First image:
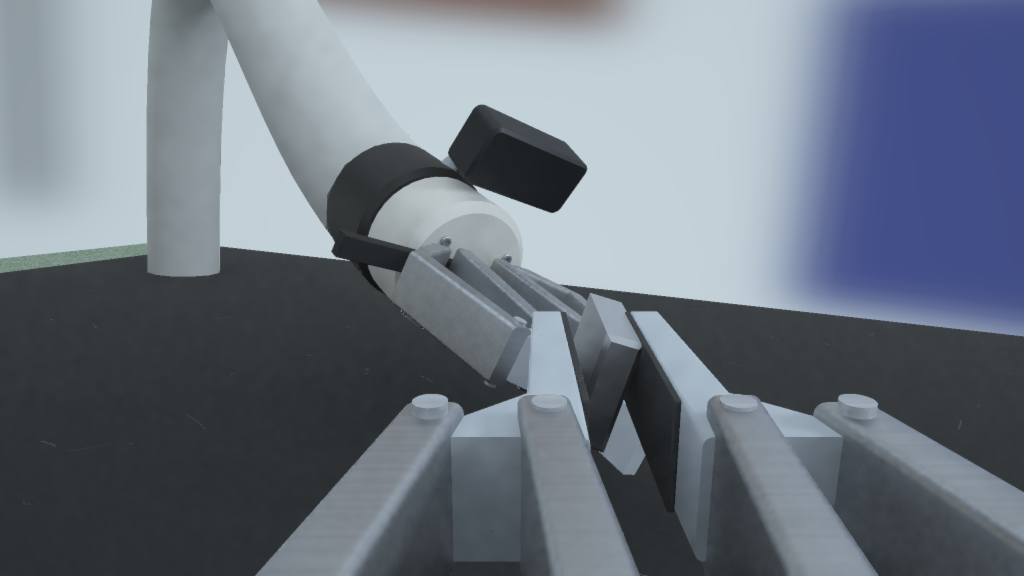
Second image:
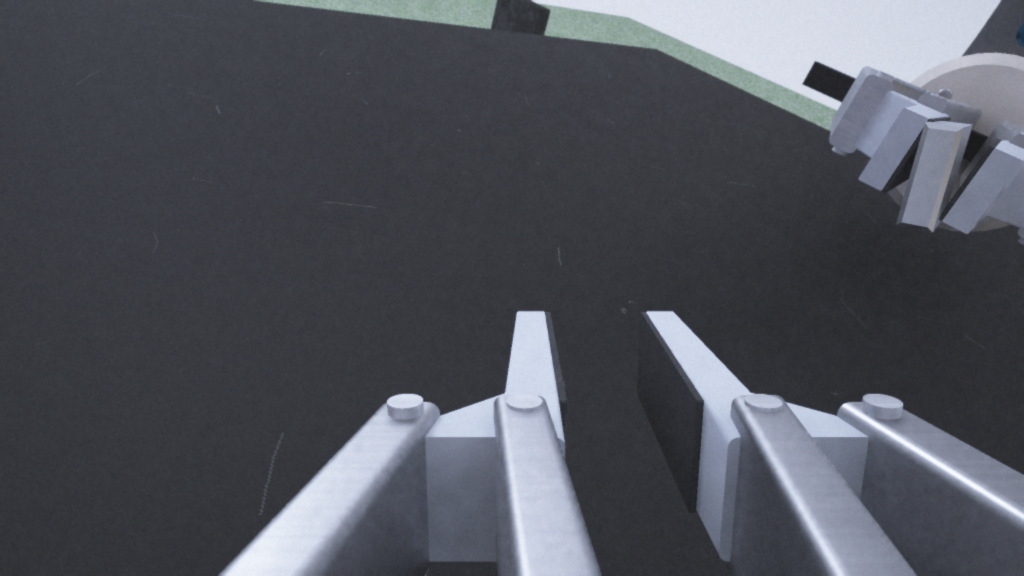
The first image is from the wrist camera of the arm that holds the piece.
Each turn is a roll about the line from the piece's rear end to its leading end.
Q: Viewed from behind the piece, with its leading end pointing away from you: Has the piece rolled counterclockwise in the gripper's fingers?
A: No
